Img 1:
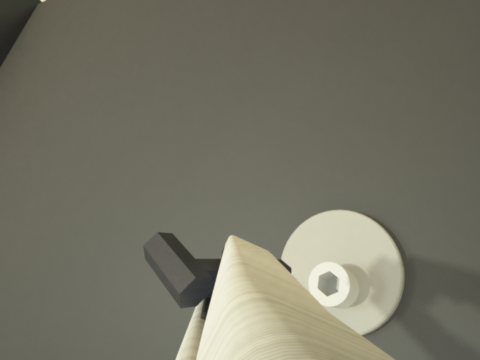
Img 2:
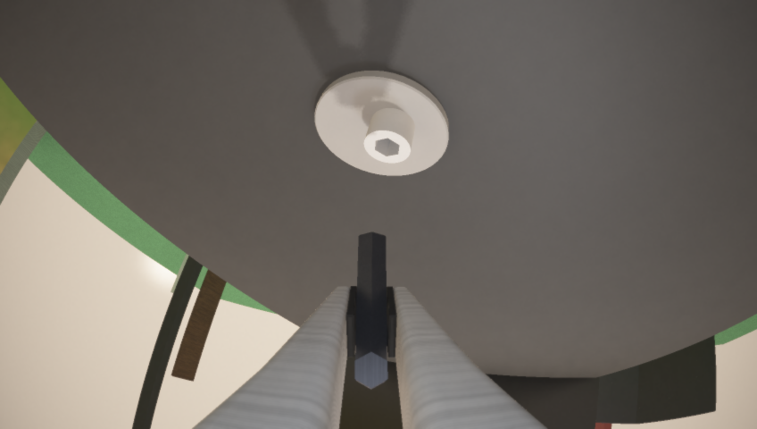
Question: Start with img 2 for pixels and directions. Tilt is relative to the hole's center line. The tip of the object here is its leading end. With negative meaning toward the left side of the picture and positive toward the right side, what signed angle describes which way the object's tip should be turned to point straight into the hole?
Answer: +12°
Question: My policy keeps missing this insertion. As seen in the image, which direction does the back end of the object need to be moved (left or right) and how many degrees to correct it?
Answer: Left, 12 degrees
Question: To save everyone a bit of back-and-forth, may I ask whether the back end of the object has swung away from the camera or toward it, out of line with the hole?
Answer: Toward
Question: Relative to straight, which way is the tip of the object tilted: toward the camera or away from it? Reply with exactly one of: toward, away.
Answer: away
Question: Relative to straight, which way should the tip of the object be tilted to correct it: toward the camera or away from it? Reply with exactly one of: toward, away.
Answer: toward
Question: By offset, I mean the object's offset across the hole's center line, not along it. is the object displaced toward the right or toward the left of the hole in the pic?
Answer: toward the right
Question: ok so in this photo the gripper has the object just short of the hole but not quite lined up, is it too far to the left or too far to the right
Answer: too far to the right
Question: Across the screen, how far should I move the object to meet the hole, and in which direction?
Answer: 2.8 mm to the left
